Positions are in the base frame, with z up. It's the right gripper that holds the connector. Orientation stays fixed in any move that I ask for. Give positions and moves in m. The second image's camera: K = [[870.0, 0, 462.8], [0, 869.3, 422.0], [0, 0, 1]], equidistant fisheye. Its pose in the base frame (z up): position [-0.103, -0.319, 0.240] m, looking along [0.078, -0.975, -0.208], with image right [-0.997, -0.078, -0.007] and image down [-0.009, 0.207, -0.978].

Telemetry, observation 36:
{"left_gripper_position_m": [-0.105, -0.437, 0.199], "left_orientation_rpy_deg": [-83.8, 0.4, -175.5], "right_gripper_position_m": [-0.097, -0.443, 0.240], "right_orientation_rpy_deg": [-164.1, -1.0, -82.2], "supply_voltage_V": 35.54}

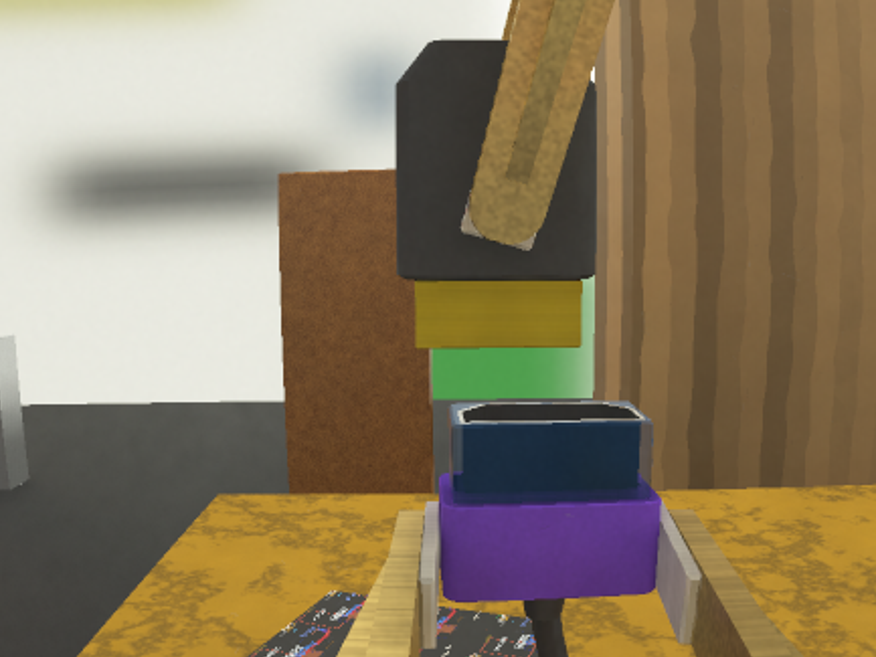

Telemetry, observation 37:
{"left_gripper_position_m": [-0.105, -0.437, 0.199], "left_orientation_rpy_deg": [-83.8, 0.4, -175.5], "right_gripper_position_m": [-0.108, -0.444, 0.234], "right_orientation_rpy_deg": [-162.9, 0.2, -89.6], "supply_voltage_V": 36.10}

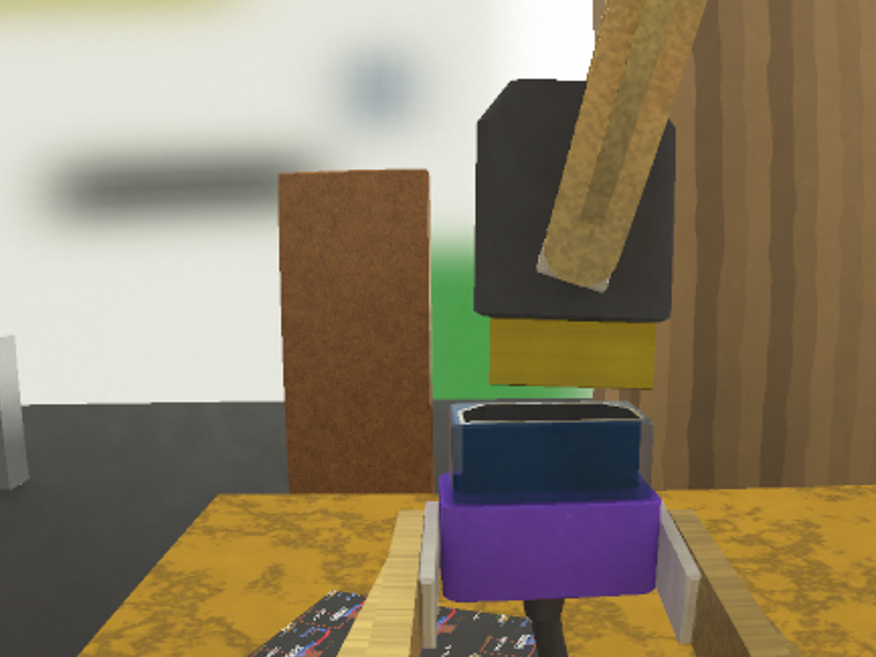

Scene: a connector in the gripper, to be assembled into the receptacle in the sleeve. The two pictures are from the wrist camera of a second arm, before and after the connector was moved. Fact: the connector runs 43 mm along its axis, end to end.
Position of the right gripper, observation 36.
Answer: [-0.097, -0.443, 0.240]
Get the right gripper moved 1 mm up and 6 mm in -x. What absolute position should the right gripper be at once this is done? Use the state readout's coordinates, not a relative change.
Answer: [-0.114, -0.444, 0.235]
